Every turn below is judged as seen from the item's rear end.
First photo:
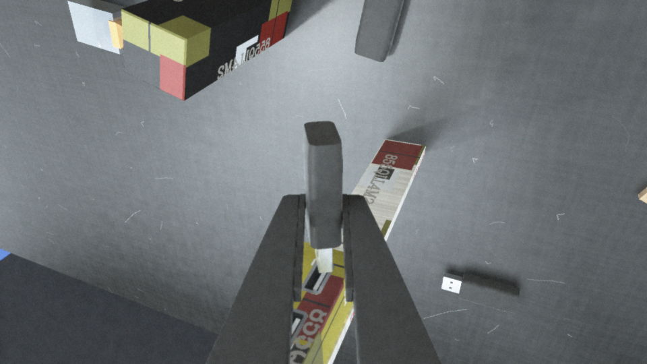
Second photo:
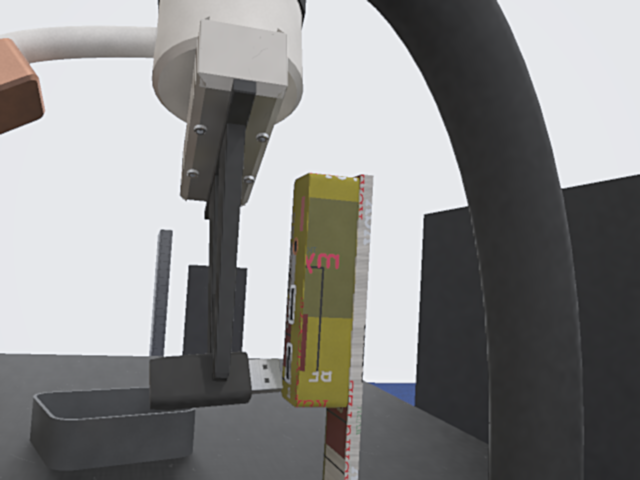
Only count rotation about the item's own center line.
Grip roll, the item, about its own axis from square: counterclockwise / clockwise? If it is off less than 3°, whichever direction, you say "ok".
Counterclockwise
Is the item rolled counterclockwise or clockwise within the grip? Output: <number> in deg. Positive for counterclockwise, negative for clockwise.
8.0
